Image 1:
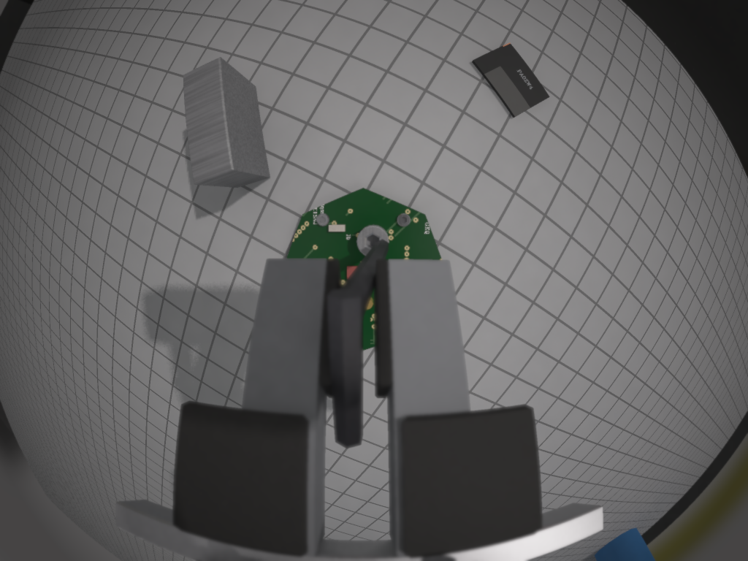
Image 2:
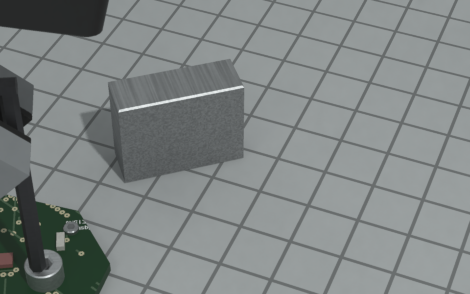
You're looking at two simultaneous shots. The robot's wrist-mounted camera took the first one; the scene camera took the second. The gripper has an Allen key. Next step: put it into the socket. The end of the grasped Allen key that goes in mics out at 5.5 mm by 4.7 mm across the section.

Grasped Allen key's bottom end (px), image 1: (382, 245)
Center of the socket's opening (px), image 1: (372, 241)
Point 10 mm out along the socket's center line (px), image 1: (371, 245)
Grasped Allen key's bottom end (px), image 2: (38, 267)
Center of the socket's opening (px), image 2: (43, 262)
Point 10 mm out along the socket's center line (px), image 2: (39, 242)
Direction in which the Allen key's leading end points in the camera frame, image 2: [0.01, 0.77, 0.63]
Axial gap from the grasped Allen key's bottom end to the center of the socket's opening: 2.1 mm
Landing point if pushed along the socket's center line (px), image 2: (38, 272)
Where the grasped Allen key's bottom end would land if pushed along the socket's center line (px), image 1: (382, 245)

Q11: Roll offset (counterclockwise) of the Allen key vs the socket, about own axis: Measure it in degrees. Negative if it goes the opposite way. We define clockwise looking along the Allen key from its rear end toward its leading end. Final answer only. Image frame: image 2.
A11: -1

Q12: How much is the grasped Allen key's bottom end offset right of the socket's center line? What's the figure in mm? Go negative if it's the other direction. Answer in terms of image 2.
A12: -1.8

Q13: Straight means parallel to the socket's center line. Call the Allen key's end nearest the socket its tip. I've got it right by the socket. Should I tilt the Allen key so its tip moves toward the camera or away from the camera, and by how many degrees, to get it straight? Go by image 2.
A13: Tip away from the camera, 4°

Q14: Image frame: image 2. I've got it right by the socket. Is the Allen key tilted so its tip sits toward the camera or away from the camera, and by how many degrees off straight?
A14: Tip toward the camera, 4°

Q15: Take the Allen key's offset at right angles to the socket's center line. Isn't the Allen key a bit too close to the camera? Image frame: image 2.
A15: Yes
